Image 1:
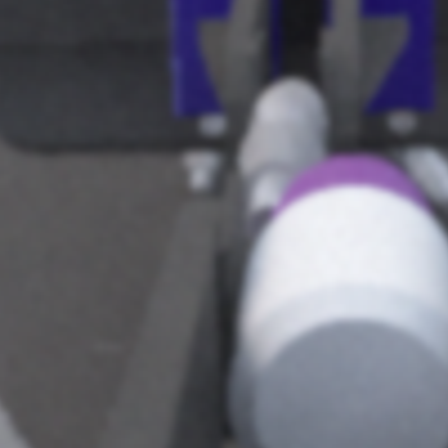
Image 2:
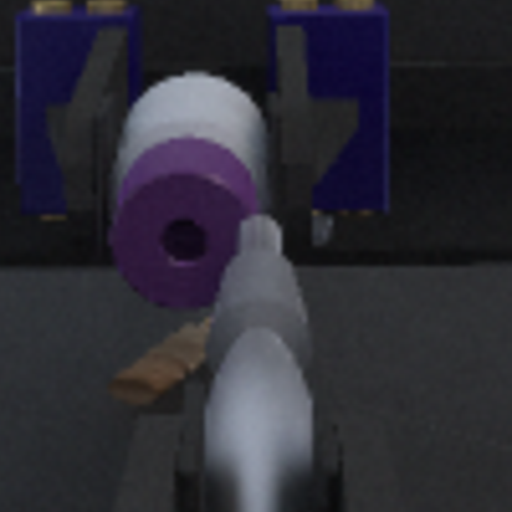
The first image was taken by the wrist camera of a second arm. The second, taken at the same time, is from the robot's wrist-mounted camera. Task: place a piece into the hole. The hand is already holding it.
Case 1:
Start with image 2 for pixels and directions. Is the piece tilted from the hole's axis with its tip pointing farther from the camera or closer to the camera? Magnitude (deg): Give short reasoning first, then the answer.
If it were straight, the piece would be seen about 17° from end-on
It's seen about 20° from end-on
Its tail end leans 20 - 17 = 3° farther from the camera, so its tip points closer to the camera
Answer: 3° closer

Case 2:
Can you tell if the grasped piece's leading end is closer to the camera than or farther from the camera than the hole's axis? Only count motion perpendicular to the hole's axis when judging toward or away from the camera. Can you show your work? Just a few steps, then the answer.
Image 2: tip at (259, 235), hole at (184, 241)
Image 1: tip at (270, 226), hole at (352, 232)
Let g be the gap along the axis, d the offset away from image 2's camera, and s the offset to the right in image 2
s ≈ 7.7 mm
In image 2 it looks -1.5 mm out along the axis: 0.29 g + 0.95 d - 0.06 s = -1.5
In image 1 it looks 0.7 mm out along the axis: 0.3 g - 0.95 d - 0.06 s = 0.7
Solving: g = 0.2 mm, d = -1.2 mm
Answer: closer

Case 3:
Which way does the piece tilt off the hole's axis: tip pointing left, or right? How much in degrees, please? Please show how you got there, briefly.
Tip at (259, 235)
50 mm back along its center line: (259, 447)
If it were straight, that would be at (261, 419)
The difference has a component of 0.6 px left
At about 12.76 px/mm, that's 0.6 / 12.76 = 0.0 mm
Its tail end leans asin(0.0 / 50) = 0° that way
Answer: 0°

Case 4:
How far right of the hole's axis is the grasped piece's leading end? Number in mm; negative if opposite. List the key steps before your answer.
Tip at (259, 235), hole at (184, 241)
Gap along the axis ≈ 0.3 mm
Pushed straight in, it lands at (259, 234)
Its miss has a component of 74.7 px right
Scale that way ≈ 9.67 px/mm
Offset = 74.7 / 9.67 = 7.7 mm
Answer: 7.7
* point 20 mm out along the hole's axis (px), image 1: (350, 175)
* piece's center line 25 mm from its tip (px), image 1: (281, 168)
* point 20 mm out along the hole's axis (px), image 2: (176, 303)
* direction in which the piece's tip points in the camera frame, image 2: [0.03, -0.28, 0.96]
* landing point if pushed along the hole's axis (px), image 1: (270, 226)
